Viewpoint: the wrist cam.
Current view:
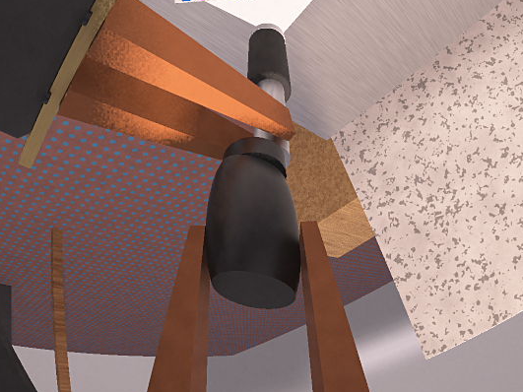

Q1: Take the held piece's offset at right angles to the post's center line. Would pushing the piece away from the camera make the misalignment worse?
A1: No
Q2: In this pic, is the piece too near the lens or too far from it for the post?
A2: Too near
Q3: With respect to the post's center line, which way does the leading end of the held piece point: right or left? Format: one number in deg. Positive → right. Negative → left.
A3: -1
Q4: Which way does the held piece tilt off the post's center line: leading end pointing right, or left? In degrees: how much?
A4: left, 1 degree
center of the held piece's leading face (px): (253, 160)
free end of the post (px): (271, 159)
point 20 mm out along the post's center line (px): (273, 197)
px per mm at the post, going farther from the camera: 2.0
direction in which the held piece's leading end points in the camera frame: [-0.01, -0.59, 0.81]
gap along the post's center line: 4 mm
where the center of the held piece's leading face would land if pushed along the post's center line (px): (253, 154)
